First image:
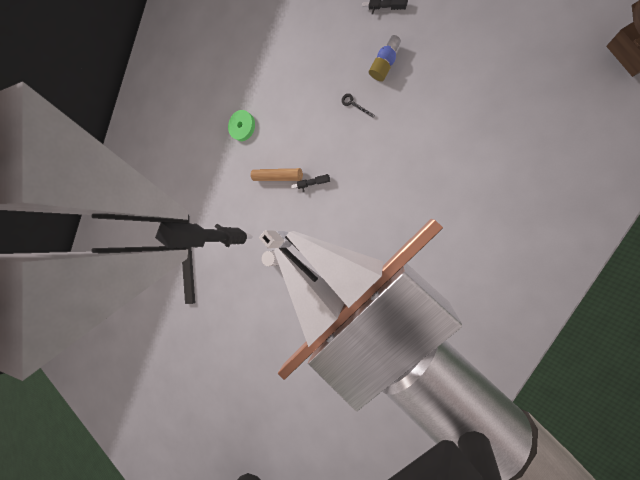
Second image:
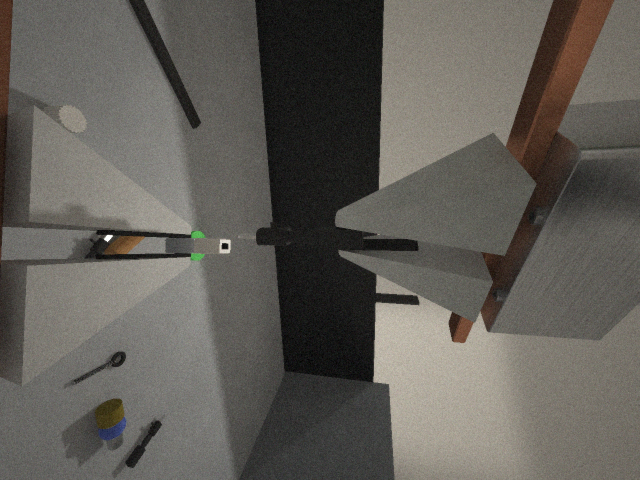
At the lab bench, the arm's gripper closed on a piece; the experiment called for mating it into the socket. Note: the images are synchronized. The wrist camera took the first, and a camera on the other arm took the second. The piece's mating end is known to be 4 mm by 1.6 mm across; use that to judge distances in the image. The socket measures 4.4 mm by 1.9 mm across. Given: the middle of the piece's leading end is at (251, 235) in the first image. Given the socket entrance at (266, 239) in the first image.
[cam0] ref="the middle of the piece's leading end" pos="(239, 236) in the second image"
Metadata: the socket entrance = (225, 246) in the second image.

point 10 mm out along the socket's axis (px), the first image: (254, 239)
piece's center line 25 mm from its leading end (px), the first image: (216, 235)
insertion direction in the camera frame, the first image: [0.39, 0.00, 0.92]
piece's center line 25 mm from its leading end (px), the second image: (298, 236)
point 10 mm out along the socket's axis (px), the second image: (249, 246)
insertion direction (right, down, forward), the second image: [-0.98, -0.01, 0.20]
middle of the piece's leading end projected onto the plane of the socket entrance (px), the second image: (234, 236)
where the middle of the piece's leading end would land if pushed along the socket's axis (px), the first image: (253, 236)
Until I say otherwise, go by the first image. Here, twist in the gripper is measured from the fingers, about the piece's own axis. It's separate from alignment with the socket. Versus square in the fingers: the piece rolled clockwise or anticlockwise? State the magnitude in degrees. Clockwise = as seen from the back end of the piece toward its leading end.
Hard to tell from this view: somewhere between 48° clockwise and 19° clockwise. A closer look or another angle would help.
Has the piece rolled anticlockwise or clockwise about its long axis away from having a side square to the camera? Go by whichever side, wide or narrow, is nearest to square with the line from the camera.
clockwise
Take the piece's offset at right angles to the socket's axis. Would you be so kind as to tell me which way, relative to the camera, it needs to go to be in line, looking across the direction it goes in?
Toward the camera
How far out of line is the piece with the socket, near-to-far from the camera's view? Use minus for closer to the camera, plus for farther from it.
+8 mm
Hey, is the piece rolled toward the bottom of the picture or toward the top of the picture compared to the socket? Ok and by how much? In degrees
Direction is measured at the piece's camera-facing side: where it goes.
Unclear from this view: somewhere between 37° up and 8° up. A closer look or another angle would help.
